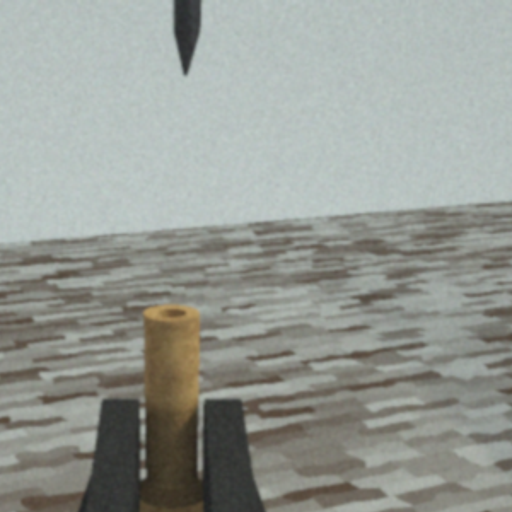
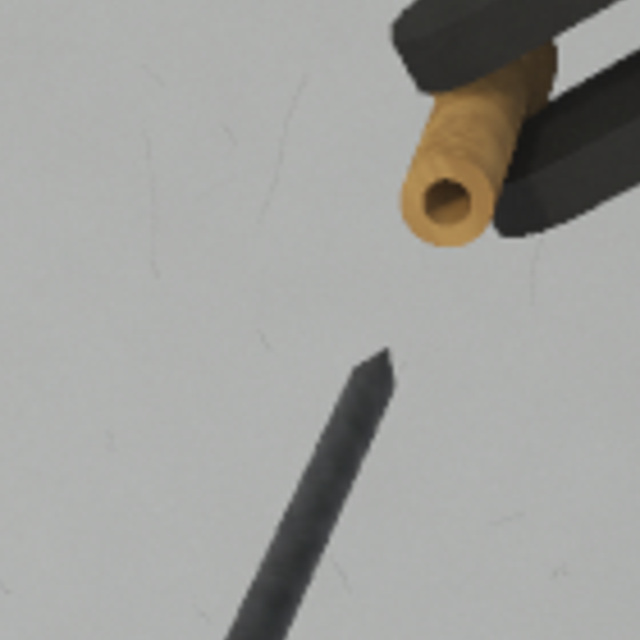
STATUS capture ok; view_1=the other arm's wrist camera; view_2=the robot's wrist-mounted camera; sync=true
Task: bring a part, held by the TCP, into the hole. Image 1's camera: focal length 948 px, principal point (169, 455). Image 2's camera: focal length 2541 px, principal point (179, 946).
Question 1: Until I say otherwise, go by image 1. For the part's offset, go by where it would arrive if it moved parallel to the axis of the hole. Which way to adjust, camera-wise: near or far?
Far.
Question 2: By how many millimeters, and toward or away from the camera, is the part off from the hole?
1 mm toward the camera.
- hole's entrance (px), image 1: (171, 312)
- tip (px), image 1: (185, 75)
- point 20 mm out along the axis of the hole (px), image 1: (172, 137)
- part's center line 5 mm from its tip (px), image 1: (187, 24)
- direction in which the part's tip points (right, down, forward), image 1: [-0.02, 0.92, 0.40]
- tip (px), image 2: (386, 351)
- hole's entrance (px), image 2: (446, 202)
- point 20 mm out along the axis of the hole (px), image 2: (402, 329)
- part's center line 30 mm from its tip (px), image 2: (272, 602)
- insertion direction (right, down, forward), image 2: [0.22, -0.63, 0.75]
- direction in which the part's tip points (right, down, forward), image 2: [0.26, -0.62, 0.74]
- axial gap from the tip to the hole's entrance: 26 mm
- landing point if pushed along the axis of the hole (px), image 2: (447, 180)
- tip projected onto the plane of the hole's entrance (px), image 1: (183, 314)
